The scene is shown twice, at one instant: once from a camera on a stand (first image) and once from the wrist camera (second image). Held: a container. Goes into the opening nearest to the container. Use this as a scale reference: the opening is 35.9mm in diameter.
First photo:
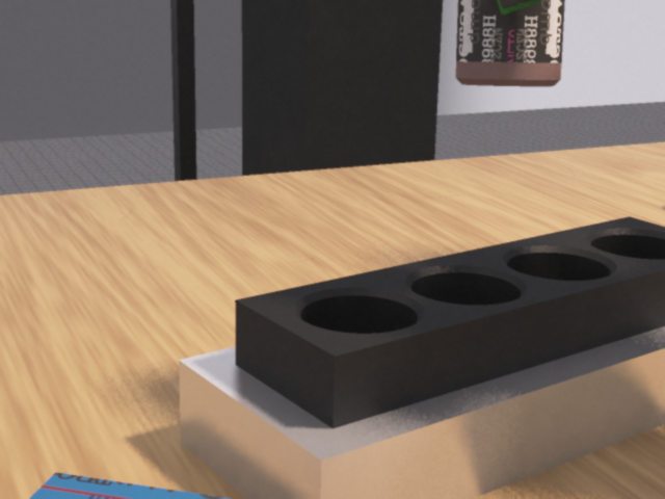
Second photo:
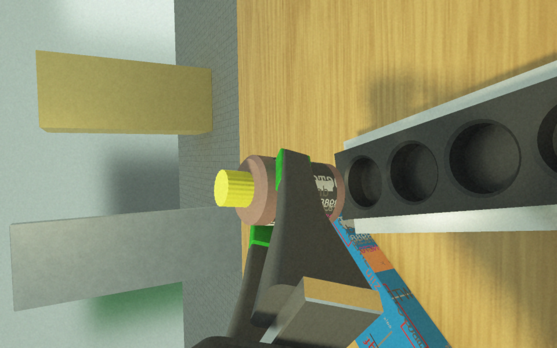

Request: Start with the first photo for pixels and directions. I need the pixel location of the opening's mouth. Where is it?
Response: (466, 284)
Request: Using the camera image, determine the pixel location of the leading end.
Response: (507, 85)
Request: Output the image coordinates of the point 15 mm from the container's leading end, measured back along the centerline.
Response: (509, 35)
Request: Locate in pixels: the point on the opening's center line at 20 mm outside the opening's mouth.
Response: (469, 225)
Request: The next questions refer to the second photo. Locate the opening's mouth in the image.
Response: (409, 172)
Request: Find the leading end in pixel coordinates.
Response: (326, 194)
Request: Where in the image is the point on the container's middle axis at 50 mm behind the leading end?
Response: (238, 188)
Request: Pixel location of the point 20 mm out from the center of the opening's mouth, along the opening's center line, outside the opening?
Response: (385, 174)
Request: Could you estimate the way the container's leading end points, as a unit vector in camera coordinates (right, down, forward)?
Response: [0.85, 0.08, 0.52]
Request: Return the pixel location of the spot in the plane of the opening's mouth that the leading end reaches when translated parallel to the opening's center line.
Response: (416, 187)
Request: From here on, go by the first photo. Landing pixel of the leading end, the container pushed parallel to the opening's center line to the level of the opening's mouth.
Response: (493, 290)
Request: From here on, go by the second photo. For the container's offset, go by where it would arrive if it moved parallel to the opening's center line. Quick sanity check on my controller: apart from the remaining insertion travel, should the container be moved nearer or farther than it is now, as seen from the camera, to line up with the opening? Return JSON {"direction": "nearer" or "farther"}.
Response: {"direction": "farther"}
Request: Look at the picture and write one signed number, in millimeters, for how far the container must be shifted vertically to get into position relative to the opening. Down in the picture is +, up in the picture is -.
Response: -9.1 mm
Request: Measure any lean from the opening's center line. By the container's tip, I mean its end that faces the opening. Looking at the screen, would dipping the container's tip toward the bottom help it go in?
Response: No
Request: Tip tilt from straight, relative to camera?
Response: 3° away from the camera.
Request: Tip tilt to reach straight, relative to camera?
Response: 3° toward the camera.
